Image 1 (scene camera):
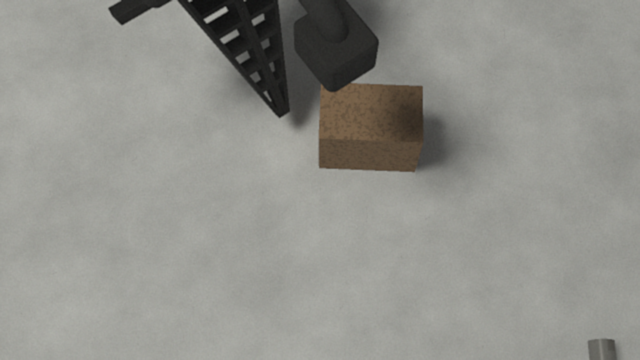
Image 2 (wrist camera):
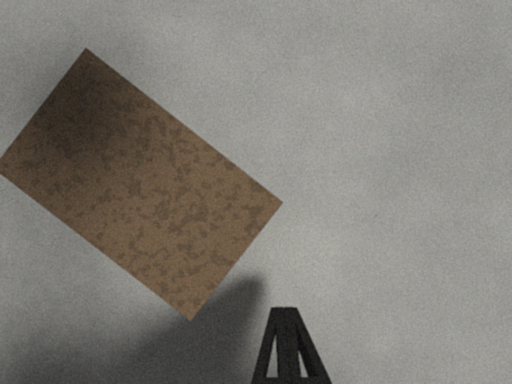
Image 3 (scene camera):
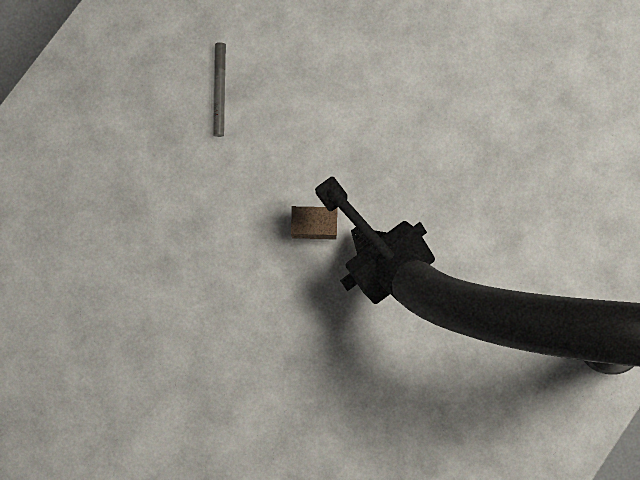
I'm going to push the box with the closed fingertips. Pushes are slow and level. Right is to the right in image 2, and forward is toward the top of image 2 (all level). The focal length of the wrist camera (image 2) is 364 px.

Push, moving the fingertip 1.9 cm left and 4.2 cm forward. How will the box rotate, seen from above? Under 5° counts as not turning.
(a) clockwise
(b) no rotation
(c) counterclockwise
c
